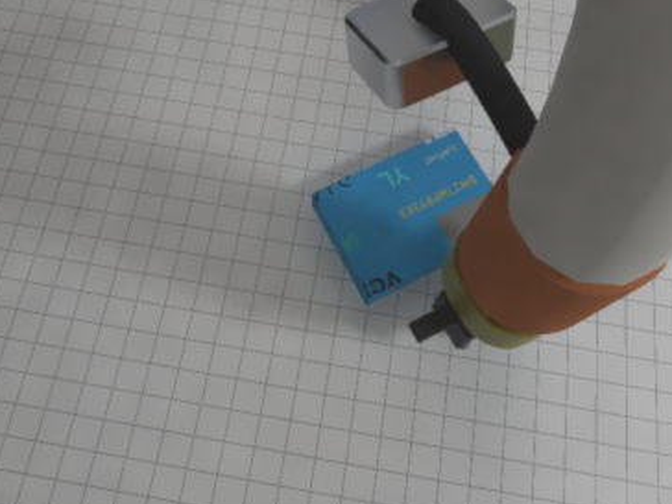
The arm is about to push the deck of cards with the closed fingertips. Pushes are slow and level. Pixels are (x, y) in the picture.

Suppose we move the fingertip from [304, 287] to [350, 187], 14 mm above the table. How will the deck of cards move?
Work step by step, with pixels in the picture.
In the picture, it goes mostly up.
The center of mass is at [411, 213].
The push's line passes left of the center of mass.
Pushing up, left of the center of mass, turns it clockwise.
Answer: It slides, and turns clockwise by about 25° (seen from above).
